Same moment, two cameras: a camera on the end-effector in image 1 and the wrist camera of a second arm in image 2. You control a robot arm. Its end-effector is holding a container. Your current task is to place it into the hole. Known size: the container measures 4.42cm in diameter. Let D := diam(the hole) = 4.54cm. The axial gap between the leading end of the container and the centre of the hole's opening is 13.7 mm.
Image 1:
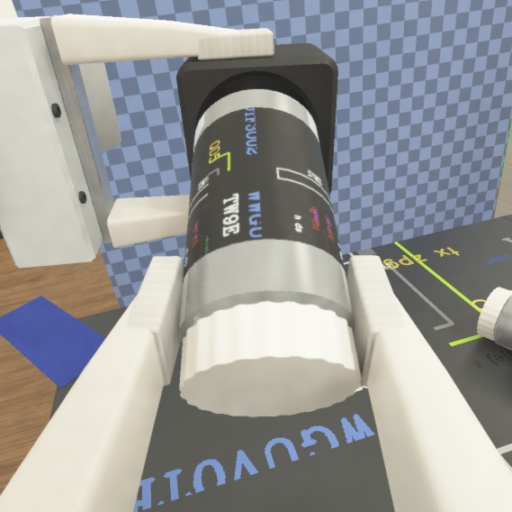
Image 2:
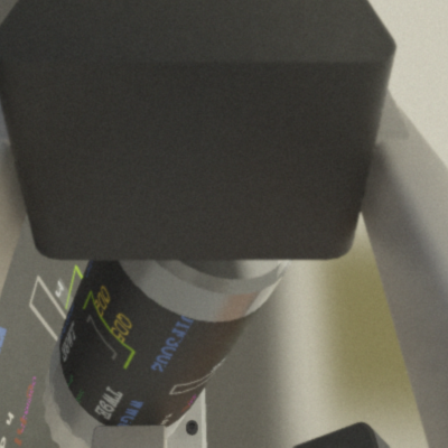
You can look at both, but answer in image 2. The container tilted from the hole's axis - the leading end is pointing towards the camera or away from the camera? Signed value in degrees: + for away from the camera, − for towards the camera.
0.9

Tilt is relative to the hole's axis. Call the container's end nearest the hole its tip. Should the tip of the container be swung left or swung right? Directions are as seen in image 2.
It should be swung left.

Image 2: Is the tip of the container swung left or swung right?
It's swung right.

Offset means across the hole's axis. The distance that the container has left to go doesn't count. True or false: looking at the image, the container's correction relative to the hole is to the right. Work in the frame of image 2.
False

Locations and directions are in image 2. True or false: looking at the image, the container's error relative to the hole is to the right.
True

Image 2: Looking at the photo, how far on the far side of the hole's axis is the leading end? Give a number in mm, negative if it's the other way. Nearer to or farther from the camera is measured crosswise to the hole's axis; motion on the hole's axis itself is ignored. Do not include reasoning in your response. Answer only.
-0.7

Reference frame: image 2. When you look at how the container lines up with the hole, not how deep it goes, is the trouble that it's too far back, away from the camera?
No
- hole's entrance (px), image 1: [257, 138]
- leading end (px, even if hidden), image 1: [256, 141]
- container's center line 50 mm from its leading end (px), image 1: [262, 251]
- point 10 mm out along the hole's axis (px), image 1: [258, 146]
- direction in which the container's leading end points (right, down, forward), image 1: [-0.05, -0.81, 0.59]
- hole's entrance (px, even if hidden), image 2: [200, 156]
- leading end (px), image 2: [213, 202]
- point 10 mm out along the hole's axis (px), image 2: [200, 188]
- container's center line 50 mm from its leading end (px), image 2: [149, 321]
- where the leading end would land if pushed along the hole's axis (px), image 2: [214, 158]
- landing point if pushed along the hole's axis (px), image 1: [255, 130]

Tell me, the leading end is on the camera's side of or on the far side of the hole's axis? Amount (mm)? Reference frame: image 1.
camera's side, 3.1 mm
